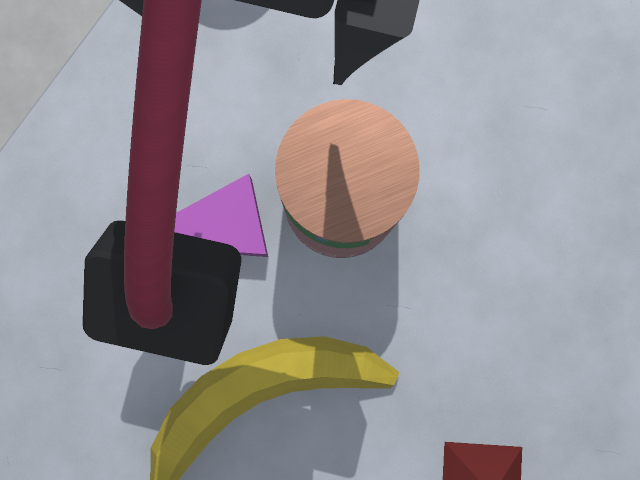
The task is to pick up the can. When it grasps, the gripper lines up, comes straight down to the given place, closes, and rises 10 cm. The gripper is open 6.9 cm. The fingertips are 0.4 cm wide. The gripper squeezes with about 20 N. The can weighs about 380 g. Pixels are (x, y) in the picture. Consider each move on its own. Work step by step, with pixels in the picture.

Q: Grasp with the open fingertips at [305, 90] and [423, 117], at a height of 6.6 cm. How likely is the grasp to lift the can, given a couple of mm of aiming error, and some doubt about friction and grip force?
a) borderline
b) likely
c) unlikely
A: Way in: clear.
Between the pads: nothing. They close 0.9 cm to the side of it.
Answer: c

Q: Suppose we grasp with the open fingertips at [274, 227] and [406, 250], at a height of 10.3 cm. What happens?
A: Way in: clear.
The fingers overlap it by 0.7 cm from their tips.
They meet a corner or a slope.
That's too steep for friction to hold.
Answer: It slips out as the fingers close.
